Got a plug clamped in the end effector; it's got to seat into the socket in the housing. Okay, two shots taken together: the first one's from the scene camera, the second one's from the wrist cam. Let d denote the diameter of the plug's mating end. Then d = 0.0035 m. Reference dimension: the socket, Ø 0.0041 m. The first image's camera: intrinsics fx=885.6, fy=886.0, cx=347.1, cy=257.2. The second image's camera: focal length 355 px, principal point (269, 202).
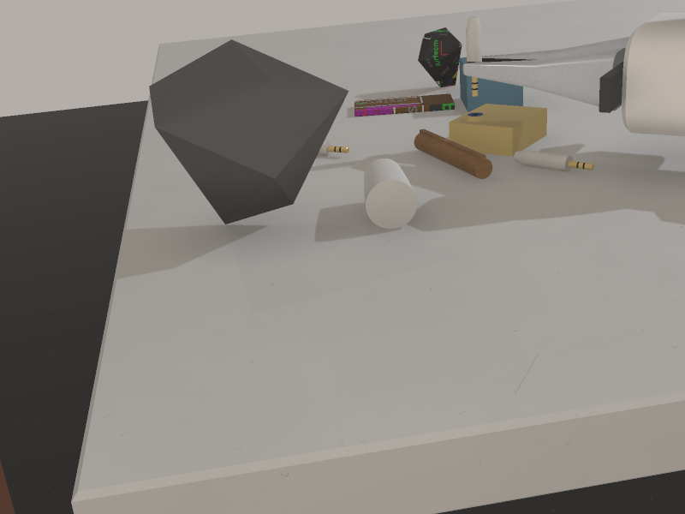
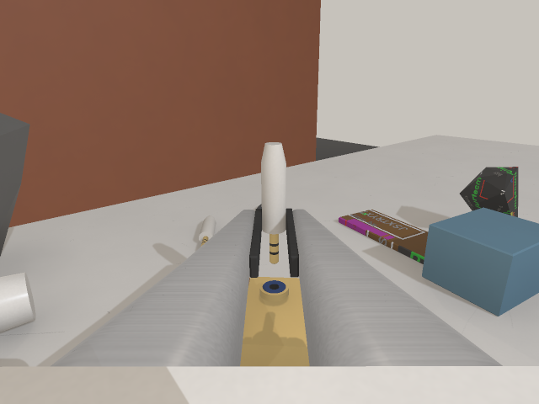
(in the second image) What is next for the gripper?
It's lined up and straight, so slide it straight in.
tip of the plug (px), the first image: (475, 96)
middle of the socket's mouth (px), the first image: (475, 114)
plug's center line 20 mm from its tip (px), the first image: (474, 62)
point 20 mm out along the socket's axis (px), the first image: (474, 81)
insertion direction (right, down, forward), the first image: [0.08, 0.92, 0.39]
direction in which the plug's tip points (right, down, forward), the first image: [0.08, 0.92, 0.39]
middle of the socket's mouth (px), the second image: (274, 286)
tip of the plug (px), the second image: (274, 262)
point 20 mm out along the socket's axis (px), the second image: (273, 241)
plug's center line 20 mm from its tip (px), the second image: (273, 214)
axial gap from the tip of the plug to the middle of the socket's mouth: 10.9 mm
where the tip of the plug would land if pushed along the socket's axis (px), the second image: (274, 286)
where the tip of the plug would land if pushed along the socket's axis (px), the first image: (475, 114)
